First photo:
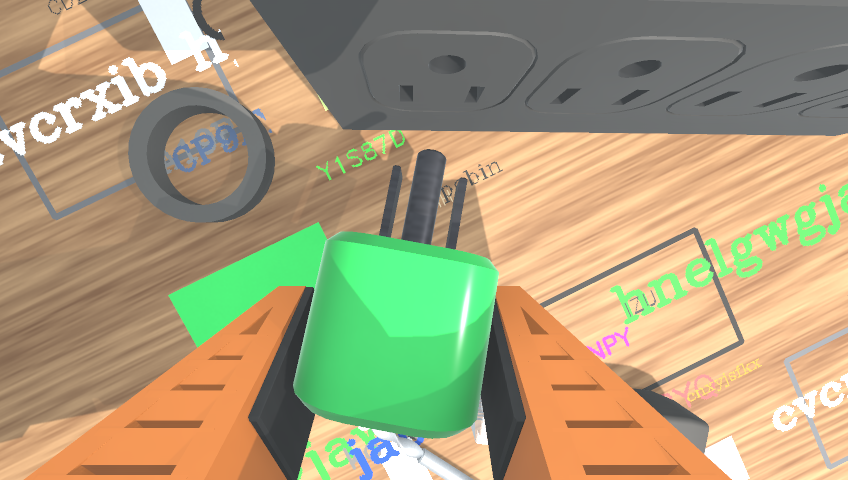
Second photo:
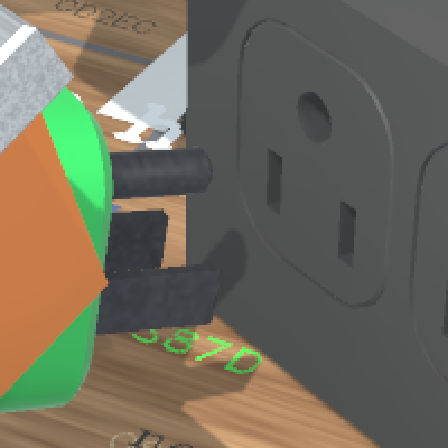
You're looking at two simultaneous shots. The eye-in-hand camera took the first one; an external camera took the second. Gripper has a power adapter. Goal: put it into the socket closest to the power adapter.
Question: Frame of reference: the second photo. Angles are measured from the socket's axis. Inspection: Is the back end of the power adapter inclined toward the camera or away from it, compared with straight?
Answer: The back end is inclined 2° away from the camera.
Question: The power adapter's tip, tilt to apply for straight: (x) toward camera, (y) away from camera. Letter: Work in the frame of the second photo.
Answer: y
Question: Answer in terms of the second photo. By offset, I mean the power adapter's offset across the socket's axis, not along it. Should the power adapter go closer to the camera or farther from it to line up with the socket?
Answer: Closer
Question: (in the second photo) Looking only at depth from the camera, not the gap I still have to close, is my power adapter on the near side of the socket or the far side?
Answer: It's on the far side.
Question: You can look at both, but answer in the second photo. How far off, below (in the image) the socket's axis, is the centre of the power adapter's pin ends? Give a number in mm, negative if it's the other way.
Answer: 1.0
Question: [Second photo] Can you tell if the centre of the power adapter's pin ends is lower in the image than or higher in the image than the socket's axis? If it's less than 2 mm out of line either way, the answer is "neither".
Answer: neither
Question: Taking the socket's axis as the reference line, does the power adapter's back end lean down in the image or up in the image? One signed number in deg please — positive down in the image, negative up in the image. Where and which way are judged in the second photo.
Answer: -15
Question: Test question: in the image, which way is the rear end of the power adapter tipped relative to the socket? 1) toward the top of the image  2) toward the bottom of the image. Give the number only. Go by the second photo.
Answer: 1
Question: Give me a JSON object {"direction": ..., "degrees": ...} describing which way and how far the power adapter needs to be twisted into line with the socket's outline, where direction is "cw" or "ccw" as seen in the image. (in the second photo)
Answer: {"direction": "cw", "degrees": 3}
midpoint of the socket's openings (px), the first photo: (443, 82)
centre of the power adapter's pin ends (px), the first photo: (431, 167)
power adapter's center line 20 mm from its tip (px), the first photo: (410, 276)
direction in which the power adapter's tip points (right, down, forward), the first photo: [0.18, -0.98, 0.13]
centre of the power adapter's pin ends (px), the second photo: (195, 221)
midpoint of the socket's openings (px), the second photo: (311, 166)
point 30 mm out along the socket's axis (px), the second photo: (75, 256)
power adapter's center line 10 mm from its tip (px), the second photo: (108, 228)
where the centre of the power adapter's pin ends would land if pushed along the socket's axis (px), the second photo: (300, 181)
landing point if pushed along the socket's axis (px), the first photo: (431, 89)
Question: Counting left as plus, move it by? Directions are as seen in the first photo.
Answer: -2.1 mm
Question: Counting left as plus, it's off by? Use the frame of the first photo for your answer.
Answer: 2.1 mm
